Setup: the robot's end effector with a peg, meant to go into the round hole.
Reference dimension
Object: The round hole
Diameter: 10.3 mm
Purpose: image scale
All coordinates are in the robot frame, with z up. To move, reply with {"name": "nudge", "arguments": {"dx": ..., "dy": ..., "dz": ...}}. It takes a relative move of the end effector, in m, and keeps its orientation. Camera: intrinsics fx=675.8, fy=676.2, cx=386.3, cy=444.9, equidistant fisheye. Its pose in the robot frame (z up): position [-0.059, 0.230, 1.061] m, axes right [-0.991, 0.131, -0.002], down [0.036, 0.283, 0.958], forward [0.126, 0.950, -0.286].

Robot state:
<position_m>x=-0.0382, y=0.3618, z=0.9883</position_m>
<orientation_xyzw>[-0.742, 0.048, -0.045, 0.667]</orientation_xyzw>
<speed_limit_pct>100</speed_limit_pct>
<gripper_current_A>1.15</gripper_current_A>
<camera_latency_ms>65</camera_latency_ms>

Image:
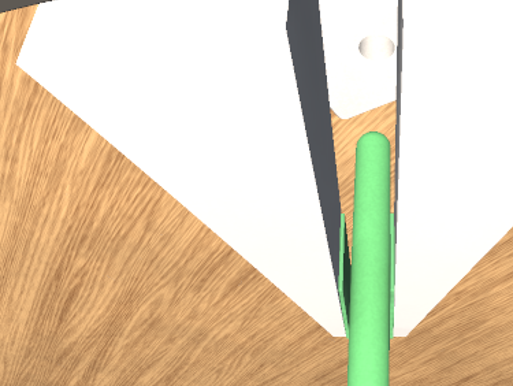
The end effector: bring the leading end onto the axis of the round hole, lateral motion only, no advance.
{"name": "nudge", "arguments": {"dx": -0.0005, "dy": -0.0004, "dz": 0.0000}}
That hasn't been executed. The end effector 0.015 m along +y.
{"name": "nudge", "arguments": {"dx": 0.0000, "dy": 0.0150, "dz": 0.0000}}
